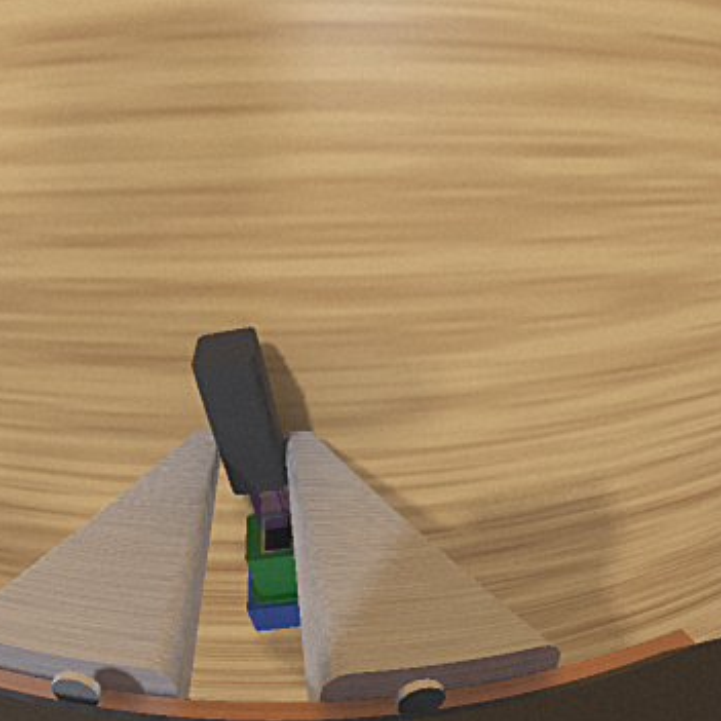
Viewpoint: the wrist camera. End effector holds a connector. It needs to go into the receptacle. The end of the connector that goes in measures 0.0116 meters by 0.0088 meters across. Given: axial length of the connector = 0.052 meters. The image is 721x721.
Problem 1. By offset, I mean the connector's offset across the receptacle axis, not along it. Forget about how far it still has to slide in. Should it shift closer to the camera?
Yes

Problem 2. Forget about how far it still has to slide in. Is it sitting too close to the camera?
No
